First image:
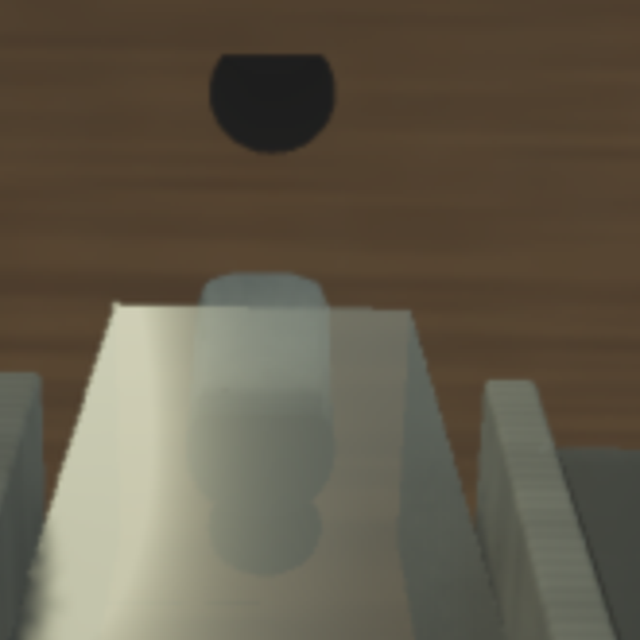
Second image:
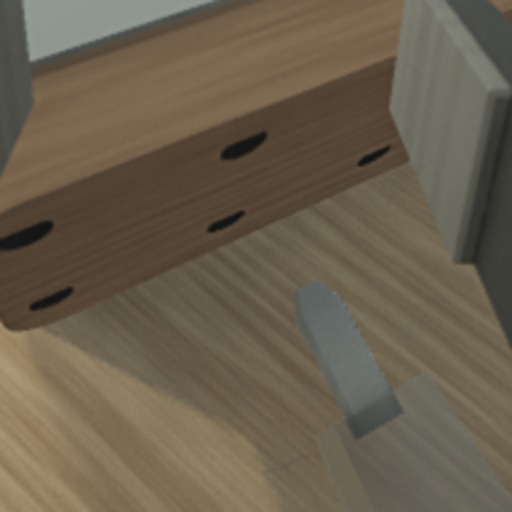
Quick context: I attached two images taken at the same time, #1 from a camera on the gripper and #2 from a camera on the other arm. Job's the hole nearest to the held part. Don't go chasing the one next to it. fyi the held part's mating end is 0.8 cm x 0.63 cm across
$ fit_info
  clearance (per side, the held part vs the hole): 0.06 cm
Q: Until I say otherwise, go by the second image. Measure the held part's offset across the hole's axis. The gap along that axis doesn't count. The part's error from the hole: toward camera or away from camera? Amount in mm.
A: Away from camera, 4.5 mm.

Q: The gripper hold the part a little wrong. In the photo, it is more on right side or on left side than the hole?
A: Left side
